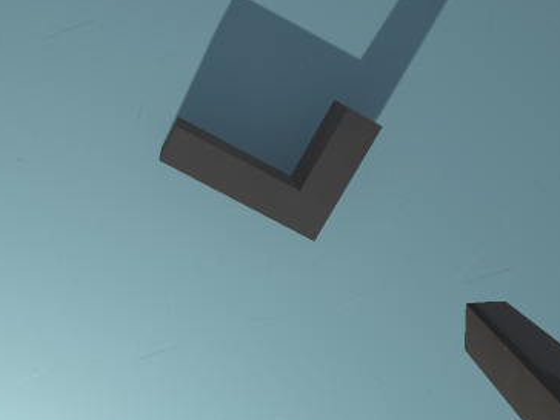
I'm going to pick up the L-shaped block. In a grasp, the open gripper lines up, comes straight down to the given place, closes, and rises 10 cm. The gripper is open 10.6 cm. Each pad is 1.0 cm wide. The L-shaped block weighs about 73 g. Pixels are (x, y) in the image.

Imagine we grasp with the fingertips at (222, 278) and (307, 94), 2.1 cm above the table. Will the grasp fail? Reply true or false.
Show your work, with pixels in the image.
Way in: clear.
The fingers overlap it by 1.0 cm from their tips.
Width at the pads: 1.9 cm
Once gripped, the pads press on it about 5° from head-on.
Weight: about 73 g
Center of mass: (275, 168), 1.2 cm horizontally from the middle of where it's gripped
The pads can hold that.
Answer: false
